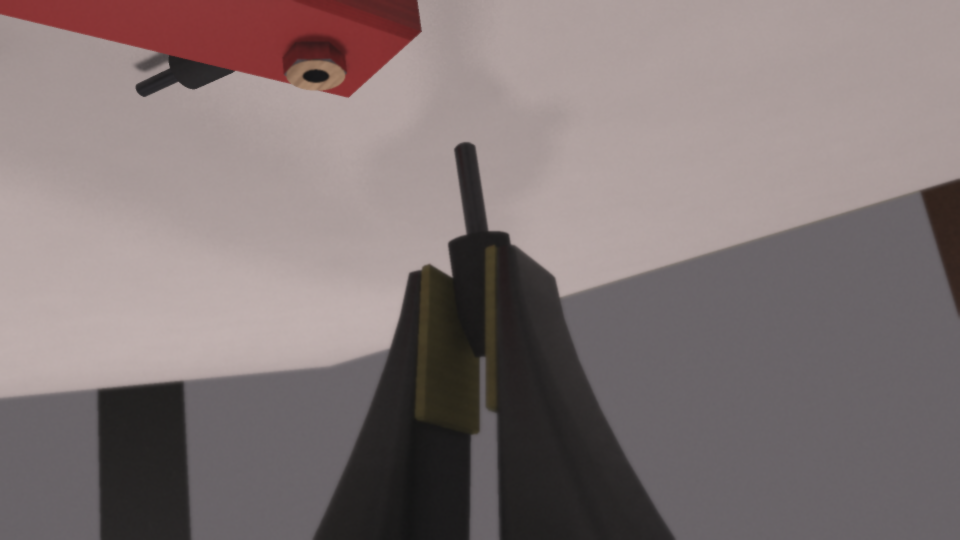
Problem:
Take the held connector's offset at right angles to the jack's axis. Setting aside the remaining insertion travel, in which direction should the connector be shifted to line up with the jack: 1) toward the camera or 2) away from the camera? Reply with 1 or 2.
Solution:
1
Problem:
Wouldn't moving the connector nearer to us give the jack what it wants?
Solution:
Yes
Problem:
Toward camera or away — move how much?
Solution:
1.6 mm toward the camera.
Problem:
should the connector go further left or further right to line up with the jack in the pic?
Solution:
further left
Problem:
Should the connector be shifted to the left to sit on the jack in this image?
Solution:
Yes
